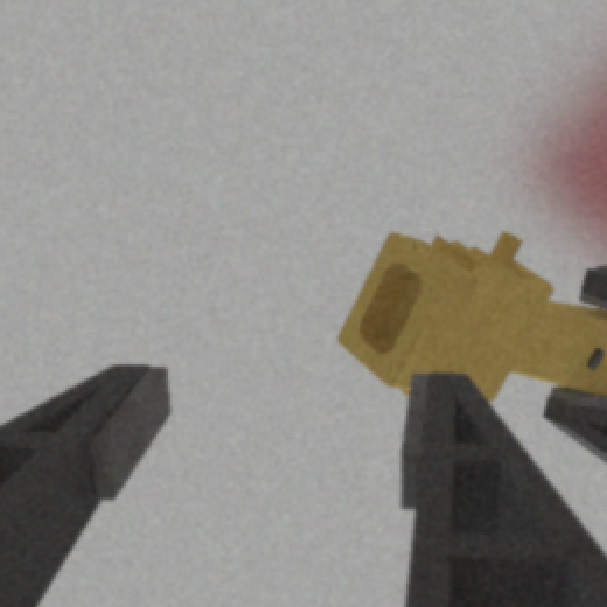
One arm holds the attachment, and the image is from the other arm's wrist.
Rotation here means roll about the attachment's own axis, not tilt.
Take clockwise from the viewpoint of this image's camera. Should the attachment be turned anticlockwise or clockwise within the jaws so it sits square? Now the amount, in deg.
14° anticlockwise
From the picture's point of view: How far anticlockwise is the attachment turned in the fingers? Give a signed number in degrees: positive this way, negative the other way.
-14
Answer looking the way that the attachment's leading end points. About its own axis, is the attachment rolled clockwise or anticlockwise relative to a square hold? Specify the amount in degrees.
14° anticlockwise
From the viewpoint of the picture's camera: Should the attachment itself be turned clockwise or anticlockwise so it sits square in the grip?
Anticlockwise
